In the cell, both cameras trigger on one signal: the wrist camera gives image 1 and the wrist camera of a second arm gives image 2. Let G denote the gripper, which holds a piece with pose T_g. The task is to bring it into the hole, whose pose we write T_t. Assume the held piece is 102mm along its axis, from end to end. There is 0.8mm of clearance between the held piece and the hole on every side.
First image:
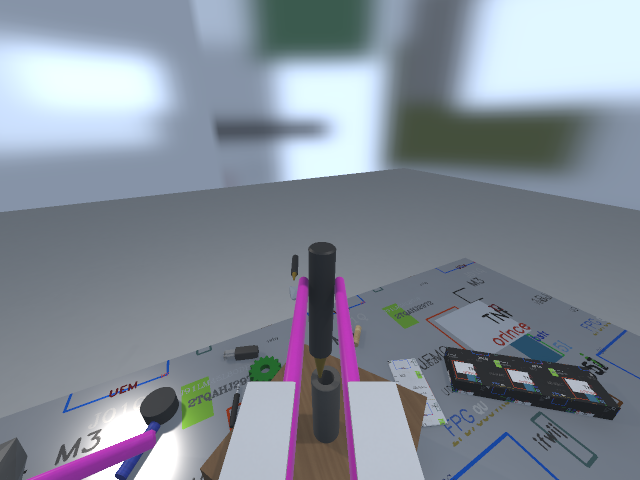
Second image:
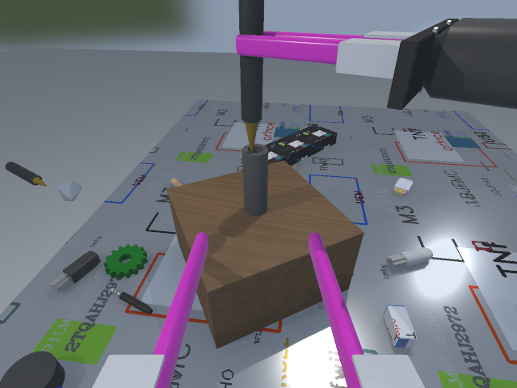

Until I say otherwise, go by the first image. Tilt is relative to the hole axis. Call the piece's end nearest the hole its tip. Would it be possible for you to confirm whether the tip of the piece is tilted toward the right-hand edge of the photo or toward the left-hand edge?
It is tilted toward the left-hand edge.

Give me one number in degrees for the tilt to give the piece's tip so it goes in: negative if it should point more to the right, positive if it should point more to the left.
-2°

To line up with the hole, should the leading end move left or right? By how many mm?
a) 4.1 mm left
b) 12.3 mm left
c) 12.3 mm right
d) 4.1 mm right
d

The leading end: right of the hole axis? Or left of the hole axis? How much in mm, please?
left, 4.1 mm

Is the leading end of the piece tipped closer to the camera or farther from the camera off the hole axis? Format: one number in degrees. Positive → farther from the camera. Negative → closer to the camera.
0

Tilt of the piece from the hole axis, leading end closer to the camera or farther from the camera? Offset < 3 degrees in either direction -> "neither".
neither
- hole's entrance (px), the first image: (325, 377)
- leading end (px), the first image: (319, 376)
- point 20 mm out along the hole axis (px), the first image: (325, 357)
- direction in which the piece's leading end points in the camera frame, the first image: [-0.02, 0.91, 0.42]
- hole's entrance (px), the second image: (255, 149)
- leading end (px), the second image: (251, 150)
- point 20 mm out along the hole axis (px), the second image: (254, 125)
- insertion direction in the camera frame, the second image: [0.00, 0.81, 0.58]
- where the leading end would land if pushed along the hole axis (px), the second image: (251, 151)
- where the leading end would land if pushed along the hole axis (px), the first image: (319, 376)
